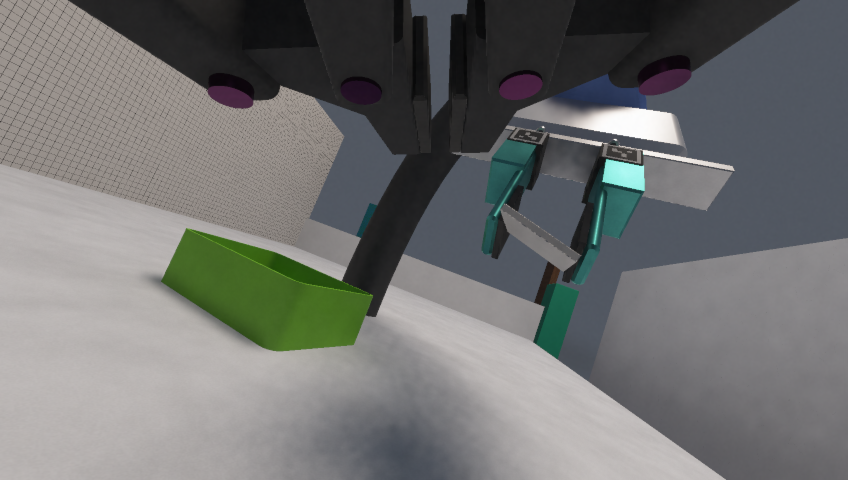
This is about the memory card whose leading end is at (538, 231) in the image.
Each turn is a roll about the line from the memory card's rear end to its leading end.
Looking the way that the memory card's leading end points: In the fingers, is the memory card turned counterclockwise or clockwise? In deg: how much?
counterclockwise, 20°
